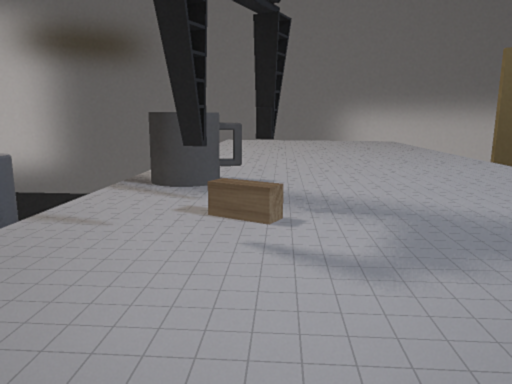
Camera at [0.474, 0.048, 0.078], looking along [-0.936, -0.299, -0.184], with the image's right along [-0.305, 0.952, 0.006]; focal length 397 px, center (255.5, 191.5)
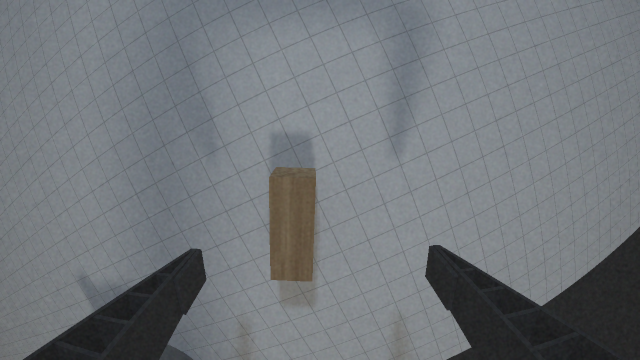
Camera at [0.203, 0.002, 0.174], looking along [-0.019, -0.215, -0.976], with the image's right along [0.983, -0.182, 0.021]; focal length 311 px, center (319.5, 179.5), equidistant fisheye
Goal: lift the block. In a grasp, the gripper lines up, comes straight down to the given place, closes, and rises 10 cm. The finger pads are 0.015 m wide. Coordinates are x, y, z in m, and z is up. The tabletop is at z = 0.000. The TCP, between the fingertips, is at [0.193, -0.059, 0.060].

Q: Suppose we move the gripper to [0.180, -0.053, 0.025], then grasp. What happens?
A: It's held firmly, and lifts cleanly.

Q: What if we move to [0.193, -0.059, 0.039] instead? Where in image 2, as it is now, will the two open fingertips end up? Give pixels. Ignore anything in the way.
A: [217, 245] and [412, 242]

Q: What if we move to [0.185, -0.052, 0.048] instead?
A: [193, 242] and [400, 240]

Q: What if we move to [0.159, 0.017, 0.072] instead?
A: [78, 110] and [316, 89]

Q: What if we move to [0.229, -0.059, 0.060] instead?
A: [286, 253] and [498, 241]

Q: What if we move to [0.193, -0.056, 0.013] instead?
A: [229, 221] and [398, 219]

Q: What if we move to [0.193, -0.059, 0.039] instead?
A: [217, 244] and [412, 241]

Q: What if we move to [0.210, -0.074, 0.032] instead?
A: [261, 260] and [440, 254]
